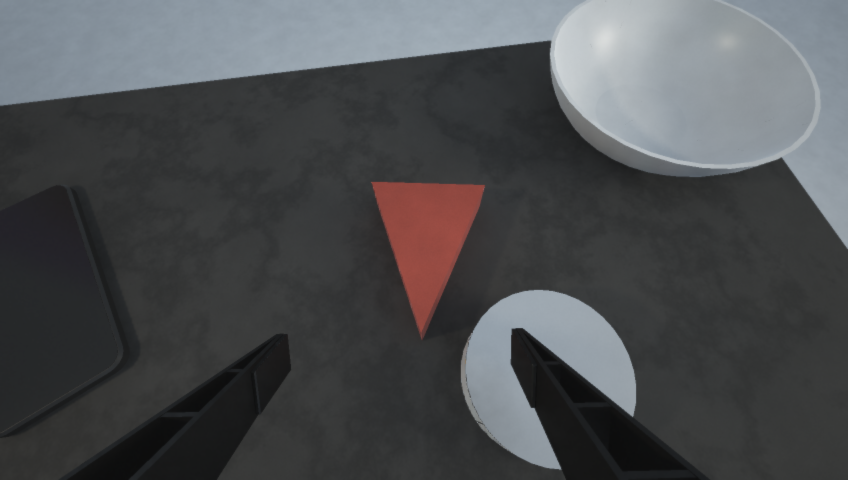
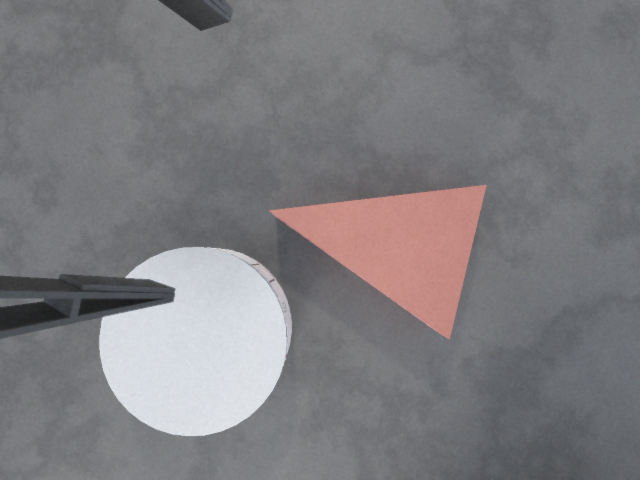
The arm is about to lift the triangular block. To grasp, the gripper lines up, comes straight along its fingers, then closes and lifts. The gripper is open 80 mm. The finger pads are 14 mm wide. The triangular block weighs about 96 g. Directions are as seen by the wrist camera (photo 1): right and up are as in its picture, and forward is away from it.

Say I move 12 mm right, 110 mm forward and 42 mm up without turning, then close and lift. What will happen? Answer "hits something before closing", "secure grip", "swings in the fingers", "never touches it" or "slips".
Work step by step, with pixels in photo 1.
Open fingertips: (370, 237) and (488, 234)
Their height above the table: 11 mm
Way in: clear.
The fingers overlap it by 27 mm from their tips.
Width at the pads: 55 mm
Once gripped, the pads press on it about 20° from head-on.
Weight: about 96 g
Center of mass: (426, 236)
The pads can hold that.
Answer: secure grip

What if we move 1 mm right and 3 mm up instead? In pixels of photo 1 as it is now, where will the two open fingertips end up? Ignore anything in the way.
(291, 343) and (512, 337)

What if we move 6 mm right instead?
(307, 351) and (528, 346)
